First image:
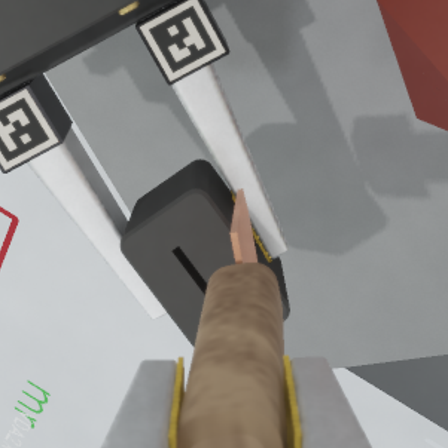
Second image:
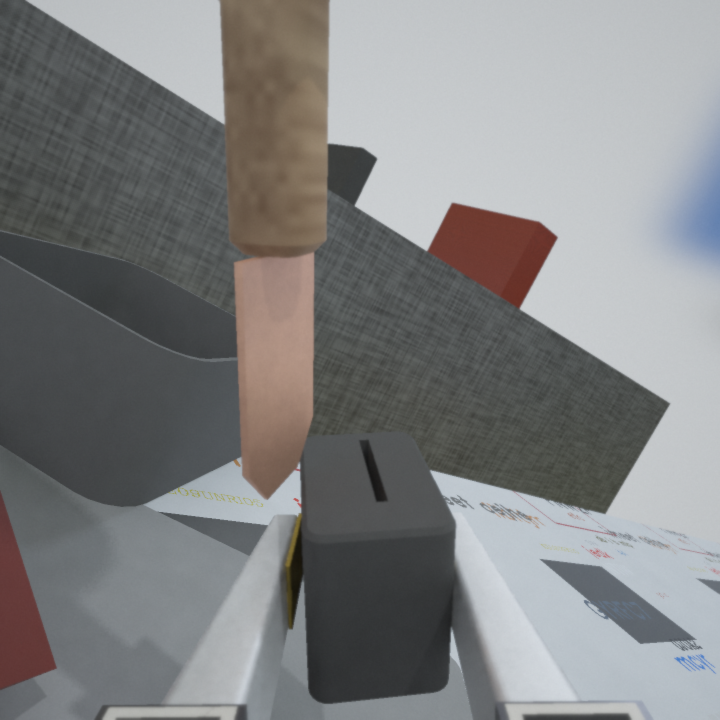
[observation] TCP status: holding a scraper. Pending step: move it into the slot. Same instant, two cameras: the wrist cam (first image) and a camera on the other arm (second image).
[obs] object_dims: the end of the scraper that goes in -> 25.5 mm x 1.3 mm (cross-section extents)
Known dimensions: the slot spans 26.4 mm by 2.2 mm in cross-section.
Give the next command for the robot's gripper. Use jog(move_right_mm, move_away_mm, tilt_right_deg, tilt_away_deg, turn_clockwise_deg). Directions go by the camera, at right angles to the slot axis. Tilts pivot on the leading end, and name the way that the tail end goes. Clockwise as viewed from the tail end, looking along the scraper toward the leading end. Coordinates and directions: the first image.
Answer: jog(-10.7, 15.3, 3, 1, -25)
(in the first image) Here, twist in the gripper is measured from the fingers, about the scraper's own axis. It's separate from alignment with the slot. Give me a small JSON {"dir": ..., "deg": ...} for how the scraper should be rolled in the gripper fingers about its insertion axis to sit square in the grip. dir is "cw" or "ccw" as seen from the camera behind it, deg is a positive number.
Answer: {"dir": "cw", "deg": 9}
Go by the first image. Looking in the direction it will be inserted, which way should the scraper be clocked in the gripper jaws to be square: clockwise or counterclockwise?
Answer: Clockwise
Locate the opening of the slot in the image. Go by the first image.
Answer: (207, 290)
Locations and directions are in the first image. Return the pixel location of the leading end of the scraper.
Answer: (250, 232)
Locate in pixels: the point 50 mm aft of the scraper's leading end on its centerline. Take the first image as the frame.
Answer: (244, 314)
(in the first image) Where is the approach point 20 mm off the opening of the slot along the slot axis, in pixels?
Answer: (204, 325)
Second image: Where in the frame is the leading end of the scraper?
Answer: (282, 482)
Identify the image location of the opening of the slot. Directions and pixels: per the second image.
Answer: (371, 467)
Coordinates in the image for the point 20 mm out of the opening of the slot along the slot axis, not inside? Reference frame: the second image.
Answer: (371, 370)
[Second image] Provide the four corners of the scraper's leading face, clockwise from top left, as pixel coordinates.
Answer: (294, 466), (297, 466), (267, 500), (264, 499)
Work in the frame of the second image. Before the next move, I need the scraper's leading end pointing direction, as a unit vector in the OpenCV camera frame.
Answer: [-0.03, 0.95, 0.31]
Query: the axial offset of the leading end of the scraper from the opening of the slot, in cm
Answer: 0.1 cm
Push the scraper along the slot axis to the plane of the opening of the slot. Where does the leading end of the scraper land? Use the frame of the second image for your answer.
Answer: (282, 488)
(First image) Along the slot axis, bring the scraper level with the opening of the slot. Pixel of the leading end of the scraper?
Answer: (250, 230)
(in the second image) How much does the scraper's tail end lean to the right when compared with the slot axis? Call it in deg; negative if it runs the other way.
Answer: 2
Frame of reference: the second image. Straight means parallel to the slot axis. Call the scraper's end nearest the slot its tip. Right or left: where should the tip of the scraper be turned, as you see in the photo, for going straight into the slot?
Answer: right
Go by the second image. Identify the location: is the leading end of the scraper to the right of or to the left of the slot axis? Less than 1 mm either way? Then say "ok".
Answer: Left
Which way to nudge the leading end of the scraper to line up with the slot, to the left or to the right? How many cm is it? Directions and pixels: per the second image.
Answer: Right, 1.7 cm
